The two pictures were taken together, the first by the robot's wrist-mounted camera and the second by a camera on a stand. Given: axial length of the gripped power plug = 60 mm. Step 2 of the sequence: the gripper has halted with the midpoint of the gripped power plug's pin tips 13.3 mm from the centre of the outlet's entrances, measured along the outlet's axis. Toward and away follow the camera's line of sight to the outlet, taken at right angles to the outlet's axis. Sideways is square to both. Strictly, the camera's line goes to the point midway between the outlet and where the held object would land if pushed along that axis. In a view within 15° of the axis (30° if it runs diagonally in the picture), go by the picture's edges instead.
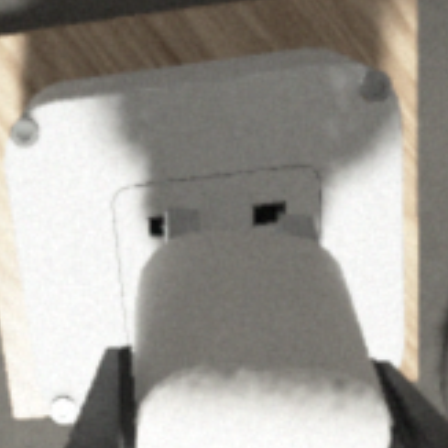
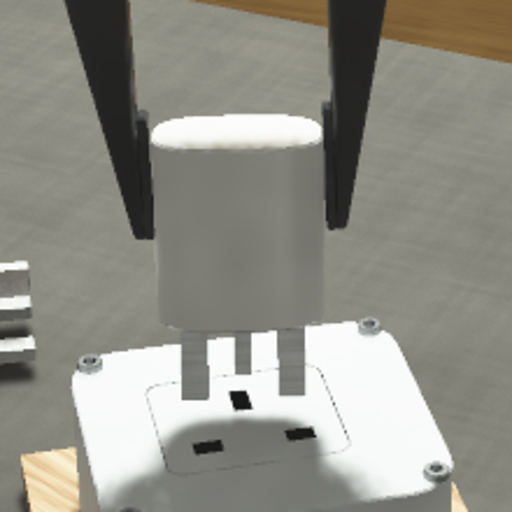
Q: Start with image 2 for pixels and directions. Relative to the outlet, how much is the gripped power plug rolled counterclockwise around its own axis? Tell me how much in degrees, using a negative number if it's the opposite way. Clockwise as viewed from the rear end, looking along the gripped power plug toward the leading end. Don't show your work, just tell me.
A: -10

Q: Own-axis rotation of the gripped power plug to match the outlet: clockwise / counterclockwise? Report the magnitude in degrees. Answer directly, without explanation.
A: Counterclockwise, 10°

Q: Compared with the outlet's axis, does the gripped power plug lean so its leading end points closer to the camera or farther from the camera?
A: Closer

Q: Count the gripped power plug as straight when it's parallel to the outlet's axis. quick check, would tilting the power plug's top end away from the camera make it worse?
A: yes

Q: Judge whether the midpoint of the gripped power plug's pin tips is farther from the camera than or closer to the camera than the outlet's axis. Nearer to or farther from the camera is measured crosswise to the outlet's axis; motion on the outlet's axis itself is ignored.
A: Closer
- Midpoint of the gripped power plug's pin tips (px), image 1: (230, 261)
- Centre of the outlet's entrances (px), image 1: (219, 262)
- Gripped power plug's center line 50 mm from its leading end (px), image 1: (252, 412)
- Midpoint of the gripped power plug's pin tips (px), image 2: (243, 381)
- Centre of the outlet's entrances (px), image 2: (246, 417)
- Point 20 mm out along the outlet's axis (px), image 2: (245, 347)
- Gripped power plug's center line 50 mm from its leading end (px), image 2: (238, 175)
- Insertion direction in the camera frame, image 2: [-0.04, 0.87, 0.49]
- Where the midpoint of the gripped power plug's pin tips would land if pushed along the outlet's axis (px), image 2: (244, 427)
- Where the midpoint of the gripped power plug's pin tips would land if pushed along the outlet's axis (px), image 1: (224, 244)
